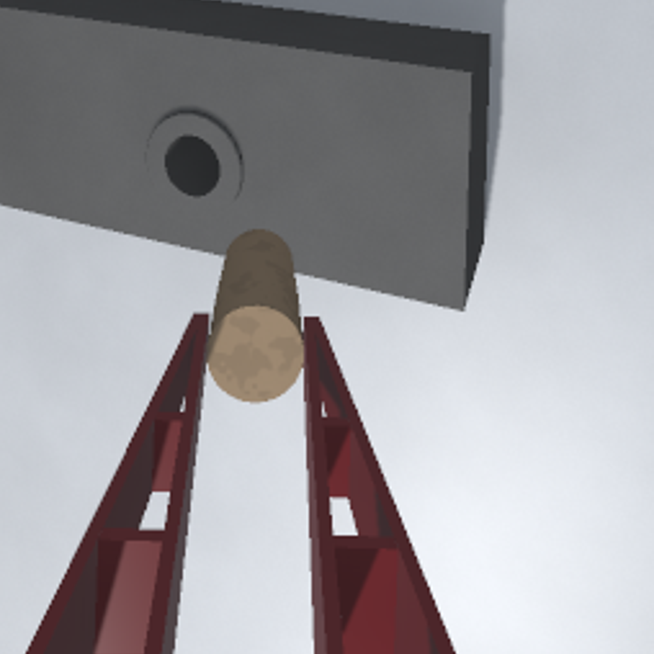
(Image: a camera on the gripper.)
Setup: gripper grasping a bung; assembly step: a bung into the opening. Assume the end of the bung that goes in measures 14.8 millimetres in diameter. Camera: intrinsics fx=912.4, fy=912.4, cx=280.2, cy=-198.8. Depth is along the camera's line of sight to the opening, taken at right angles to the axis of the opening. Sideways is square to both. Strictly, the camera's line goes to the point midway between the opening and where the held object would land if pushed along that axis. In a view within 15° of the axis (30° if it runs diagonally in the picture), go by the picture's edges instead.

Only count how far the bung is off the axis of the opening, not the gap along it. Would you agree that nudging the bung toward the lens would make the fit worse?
Yes
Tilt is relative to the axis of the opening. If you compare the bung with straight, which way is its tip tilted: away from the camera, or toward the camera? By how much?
Away from the camera, 15 degrees
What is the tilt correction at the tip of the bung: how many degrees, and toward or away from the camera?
15° toward the camera
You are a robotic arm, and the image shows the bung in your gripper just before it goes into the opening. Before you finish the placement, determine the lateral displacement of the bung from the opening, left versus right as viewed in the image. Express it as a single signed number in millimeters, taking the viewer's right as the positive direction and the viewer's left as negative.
+24 mm
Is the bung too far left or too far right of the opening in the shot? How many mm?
Right, 24 mm
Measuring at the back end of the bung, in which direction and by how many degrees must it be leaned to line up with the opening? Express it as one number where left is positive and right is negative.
+15°
